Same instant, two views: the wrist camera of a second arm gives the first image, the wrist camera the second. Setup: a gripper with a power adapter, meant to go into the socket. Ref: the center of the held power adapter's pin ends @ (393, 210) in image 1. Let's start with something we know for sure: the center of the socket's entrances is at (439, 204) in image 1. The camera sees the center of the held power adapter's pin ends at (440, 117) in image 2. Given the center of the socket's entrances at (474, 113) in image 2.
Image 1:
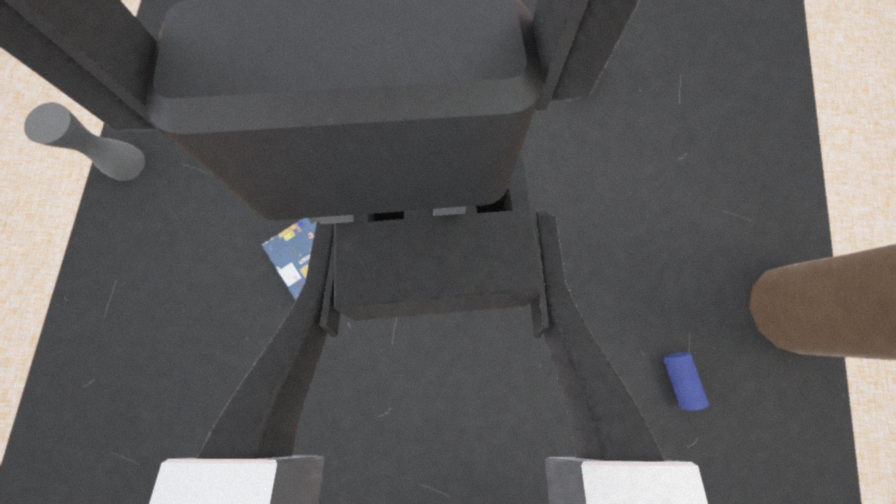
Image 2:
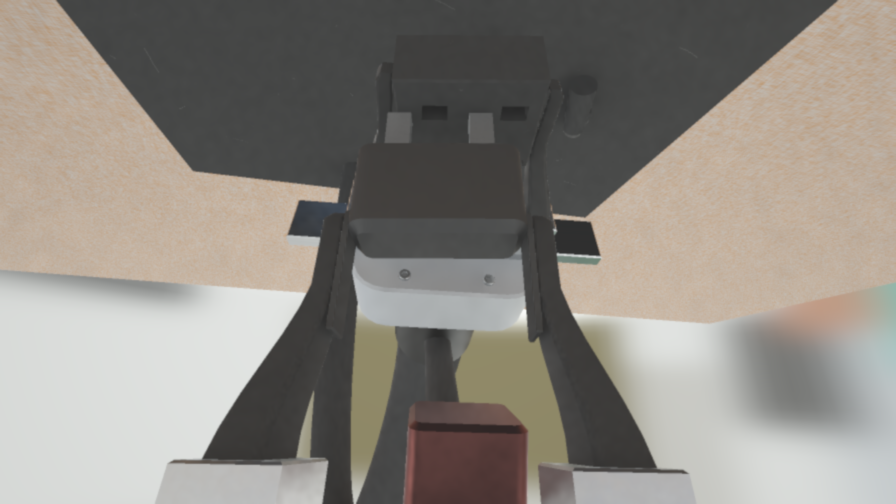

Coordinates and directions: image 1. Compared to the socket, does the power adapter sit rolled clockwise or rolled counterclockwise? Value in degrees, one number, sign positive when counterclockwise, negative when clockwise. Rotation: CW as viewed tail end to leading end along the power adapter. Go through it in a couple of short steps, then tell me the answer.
Across its leading end, its midline runs from (321, 215) to (463, 205)
Matched to the socket, that would run from (321, 215) to (463, 205)
So it's rolled about 0°
=> 0

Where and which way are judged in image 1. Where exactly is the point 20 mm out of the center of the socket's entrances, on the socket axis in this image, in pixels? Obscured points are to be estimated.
(438, 149)

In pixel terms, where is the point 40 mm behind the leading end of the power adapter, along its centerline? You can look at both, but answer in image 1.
(345, 43)

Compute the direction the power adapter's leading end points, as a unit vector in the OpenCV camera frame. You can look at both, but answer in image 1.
[-0.02, 0.31, 0.95]

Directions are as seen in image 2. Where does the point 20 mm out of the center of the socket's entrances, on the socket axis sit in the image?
(475, 170)

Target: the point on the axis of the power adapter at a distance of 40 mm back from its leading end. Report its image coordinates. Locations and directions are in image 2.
(438, 244)

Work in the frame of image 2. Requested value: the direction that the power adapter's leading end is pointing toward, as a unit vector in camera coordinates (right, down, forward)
[0.00, -0.88, 0.47]

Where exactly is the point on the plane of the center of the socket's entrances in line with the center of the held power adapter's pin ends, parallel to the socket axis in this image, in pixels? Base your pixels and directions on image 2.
(440, 115)

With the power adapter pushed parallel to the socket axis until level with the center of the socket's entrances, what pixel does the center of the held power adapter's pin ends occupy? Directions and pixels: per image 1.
(393, 212)

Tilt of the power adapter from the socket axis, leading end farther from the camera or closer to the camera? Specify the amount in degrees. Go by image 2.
0°
